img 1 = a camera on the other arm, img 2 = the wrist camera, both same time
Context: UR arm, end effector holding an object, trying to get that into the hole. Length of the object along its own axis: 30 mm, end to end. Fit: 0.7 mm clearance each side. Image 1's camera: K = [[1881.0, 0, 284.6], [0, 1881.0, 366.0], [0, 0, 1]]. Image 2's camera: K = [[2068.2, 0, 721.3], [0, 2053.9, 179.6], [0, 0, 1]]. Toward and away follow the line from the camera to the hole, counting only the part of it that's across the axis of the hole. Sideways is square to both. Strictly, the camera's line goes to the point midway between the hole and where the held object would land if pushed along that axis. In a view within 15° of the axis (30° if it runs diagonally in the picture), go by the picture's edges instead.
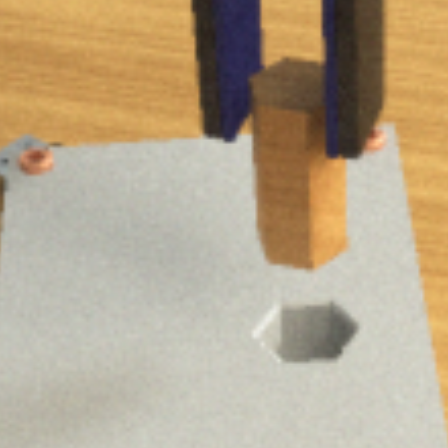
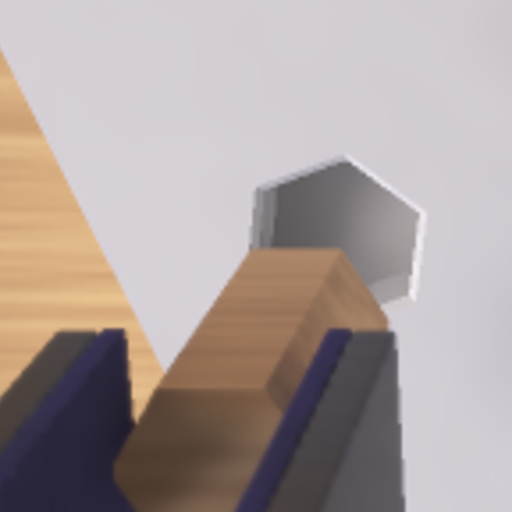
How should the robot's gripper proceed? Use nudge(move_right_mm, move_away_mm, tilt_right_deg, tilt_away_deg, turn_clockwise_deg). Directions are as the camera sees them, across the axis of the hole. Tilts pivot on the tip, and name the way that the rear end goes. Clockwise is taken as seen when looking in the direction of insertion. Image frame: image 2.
nudge(-0.1, 0.0, 1, 1, -21)

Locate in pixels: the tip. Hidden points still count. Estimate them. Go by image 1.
(302, 241)

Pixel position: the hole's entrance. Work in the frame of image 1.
(306, 330)

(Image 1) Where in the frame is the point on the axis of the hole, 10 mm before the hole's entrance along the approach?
(304, 283)

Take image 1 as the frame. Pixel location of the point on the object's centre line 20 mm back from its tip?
(298, 140)

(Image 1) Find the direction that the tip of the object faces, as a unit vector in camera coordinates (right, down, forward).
[0.04, 0.73, 0.68]

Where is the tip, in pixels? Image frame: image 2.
(300, 321)

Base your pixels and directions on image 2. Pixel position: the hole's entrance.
(336, 245)

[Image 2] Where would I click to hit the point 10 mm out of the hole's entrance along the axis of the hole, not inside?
(317, 284)

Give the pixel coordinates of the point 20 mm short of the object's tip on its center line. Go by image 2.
(248, 415)

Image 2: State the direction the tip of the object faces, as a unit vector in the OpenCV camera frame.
[0.00, -0.29, 0.96]

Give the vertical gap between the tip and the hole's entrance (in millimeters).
18.6 mm

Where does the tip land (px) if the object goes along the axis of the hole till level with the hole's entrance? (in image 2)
(336, 246)

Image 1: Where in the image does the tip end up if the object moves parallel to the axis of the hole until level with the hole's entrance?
(306, 330)
